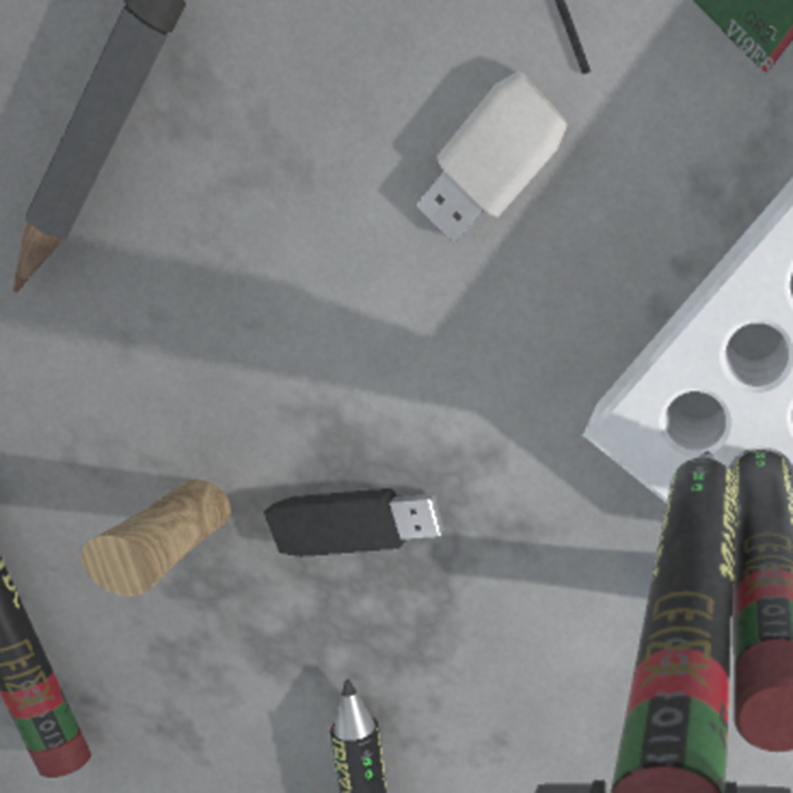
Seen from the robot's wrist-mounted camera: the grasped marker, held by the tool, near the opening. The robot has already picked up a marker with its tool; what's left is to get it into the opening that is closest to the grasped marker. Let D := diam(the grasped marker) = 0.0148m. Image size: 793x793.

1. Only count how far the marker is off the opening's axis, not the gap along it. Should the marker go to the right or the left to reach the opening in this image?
The left

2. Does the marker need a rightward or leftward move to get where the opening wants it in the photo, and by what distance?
Leftward, 3.6 mm

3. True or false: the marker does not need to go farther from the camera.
True

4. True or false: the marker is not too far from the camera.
False

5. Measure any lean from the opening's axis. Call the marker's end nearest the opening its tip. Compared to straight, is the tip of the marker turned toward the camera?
Yes

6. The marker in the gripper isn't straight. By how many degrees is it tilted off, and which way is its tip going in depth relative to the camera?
3°, tip toward the camera

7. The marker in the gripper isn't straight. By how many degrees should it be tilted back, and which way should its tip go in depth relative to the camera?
3°, tip away from the camera
